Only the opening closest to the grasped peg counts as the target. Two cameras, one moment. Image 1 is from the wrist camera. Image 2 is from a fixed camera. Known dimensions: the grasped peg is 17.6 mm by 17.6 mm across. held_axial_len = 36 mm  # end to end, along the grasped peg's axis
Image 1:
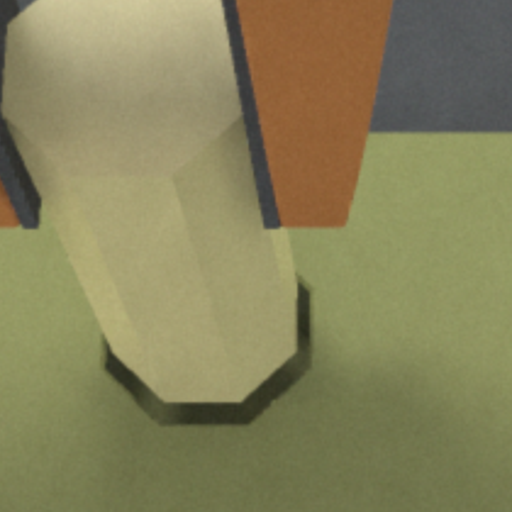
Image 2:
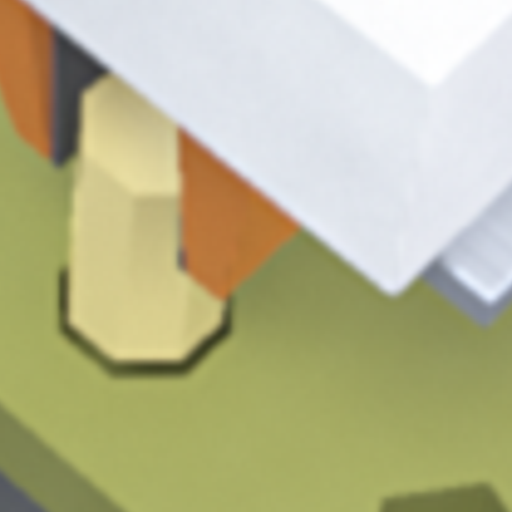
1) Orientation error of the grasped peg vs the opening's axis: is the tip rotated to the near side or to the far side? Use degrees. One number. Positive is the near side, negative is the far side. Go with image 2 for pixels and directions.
0
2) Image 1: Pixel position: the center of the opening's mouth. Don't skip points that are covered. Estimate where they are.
[207, 328]
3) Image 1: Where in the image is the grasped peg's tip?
[205, 317]
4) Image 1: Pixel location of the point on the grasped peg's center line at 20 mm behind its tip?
[167, 197]
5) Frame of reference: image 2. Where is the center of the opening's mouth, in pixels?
[145, 301]
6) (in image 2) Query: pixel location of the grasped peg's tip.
[144, 294]
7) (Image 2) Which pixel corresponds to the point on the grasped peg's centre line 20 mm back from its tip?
[155, 203]
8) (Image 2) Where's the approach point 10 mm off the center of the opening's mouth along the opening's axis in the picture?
[150, 257]
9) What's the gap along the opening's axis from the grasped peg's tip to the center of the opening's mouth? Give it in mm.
1.7 mm
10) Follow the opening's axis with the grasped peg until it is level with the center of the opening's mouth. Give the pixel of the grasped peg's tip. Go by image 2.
[143, 302]
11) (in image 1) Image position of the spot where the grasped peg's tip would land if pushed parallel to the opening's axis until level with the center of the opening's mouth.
[208, 326]
